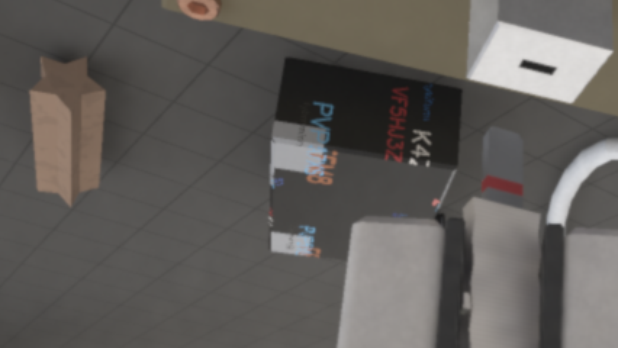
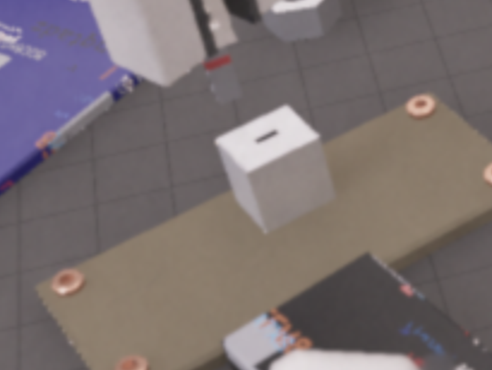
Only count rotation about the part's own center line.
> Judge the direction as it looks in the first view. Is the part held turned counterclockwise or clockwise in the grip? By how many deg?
25 degrees clockwise
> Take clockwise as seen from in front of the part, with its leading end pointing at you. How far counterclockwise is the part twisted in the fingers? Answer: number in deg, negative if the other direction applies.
25
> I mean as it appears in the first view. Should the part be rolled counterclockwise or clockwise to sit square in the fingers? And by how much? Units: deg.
25 degrees counterclockwise
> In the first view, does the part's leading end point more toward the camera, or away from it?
away
